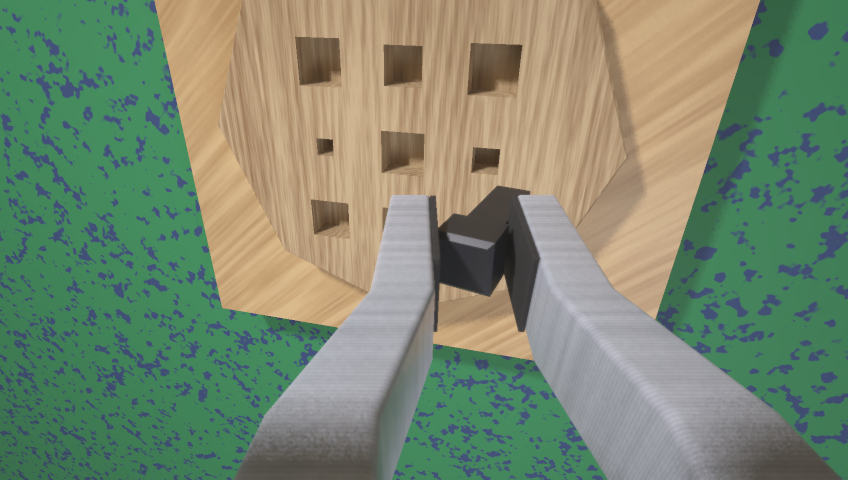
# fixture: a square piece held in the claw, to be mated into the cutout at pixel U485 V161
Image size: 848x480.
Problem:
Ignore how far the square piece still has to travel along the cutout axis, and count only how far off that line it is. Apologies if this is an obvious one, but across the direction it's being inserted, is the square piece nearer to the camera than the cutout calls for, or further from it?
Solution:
nearer

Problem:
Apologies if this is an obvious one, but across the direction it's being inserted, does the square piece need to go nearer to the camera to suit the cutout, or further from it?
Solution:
further

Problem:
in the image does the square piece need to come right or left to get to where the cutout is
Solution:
left

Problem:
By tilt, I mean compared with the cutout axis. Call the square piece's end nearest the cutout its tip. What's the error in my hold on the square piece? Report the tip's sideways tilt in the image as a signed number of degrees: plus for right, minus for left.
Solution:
13.9°

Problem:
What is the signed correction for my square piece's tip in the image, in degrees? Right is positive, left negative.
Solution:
-13.9°

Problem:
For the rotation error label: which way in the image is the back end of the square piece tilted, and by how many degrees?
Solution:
Left, 13.9°
